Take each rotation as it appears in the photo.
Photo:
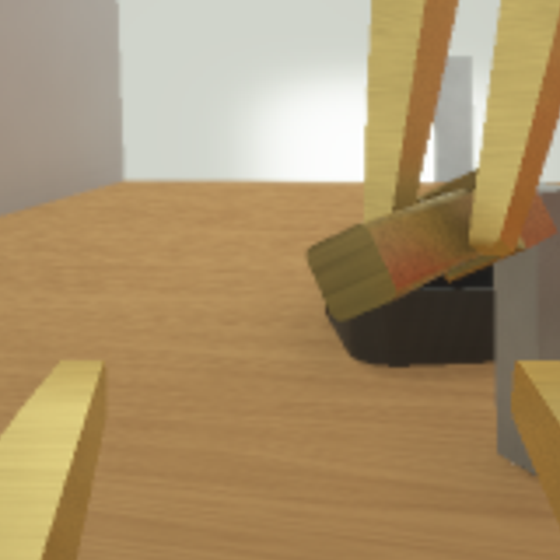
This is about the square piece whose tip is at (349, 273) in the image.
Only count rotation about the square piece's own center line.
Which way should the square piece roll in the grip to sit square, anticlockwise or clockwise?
Clockwise
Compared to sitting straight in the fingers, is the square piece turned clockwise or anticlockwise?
Anticlockwise
